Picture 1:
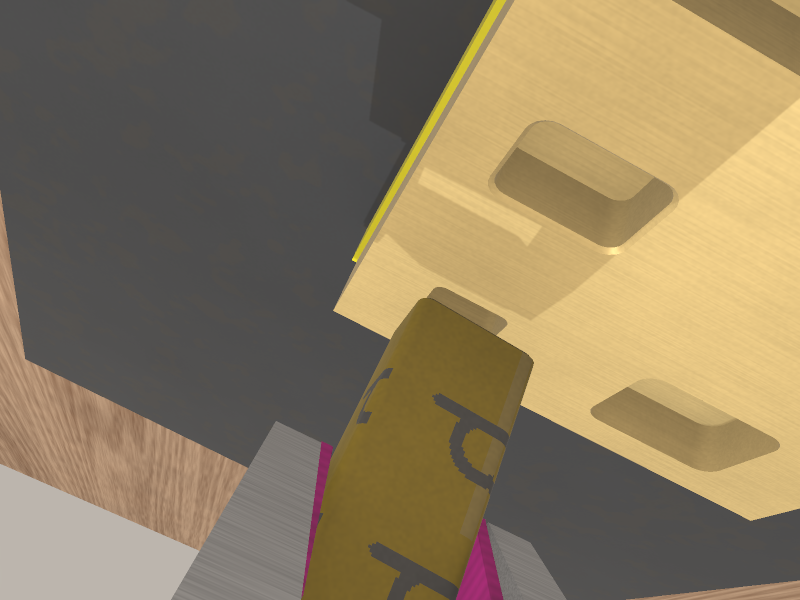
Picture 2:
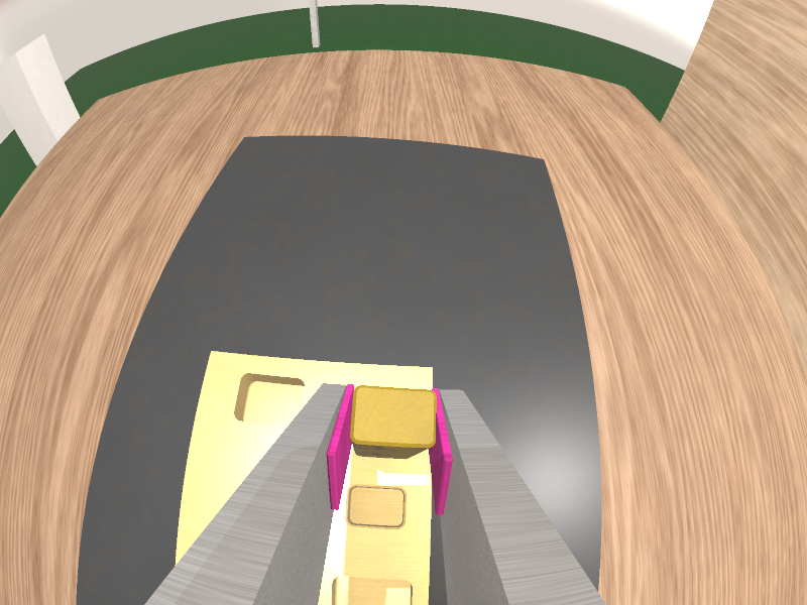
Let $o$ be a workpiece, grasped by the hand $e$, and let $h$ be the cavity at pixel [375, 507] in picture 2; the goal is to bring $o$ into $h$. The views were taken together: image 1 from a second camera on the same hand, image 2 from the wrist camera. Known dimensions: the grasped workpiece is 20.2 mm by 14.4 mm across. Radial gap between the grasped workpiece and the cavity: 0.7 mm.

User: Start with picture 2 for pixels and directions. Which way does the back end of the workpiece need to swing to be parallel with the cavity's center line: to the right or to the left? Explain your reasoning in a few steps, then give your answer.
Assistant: Tip at (383, 438)
30 mm back along its center line: (389, 426)
If it were straight, that would be at (382, 420)
The difference has a component of 6.9 px to the right
At about 3.56 px/mm, that's 6.9 / 3.56 = 1.9 mm
Its back end leans asin(1.9 / 30) = 4° that way, so its tip points to the left
=> Left

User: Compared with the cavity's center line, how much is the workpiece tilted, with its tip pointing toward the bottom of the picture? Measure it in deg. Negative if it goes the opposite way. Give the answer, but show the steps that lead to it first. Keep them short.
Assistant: Tip at (383, 438)
30 mm back along its center line: (389, 426)
If it were straight, that would be at (382, 420)
The difference has a component of 6.3 px toward the bottom of the picture
At about 3.41 px/mm, that's 6.3 / 3.41 = 1.8 mm
Its back end leans asin(1.8 / 30) = 3° that way, so its tip points toward the top of the picture
=> -3

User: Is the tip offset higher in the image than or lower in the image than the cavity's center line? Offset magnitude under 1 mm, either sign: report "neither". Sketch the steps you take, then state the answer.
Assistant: Tip at (383, 438), cavity at (375, 507)
Gap along the axis ≈ 15.0 mm
Pushed straight in, it lands at (384, 444)
Its miss has a component of 62.5 px toward the top of the picture
Scale that way ≈ 2.46 px/mm
Offset = 62.5 / 2.46 = 25.4 mm
=> Higher

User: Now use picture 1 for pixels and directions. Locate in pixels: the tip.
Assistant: (462, 344)

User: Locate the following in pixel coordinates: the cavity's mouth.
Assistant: (578, 192)

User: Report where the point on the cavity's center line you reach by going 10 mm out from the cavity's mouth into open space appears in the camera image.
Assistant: (564, 245)

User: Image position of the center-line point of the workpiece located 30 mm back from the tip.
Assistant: (391, 514)

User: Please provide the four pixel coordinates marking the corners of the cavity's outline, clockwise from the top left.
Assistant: (540, 118), (681, 197), (612, 256), (486, 188)

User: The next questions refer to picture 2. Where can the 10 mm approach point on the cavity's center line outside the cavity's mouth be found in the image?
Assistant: (375, 507)

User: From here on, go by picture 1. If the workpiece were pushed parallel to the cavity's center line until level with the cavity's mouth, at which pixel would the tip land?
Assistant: (487, 273)
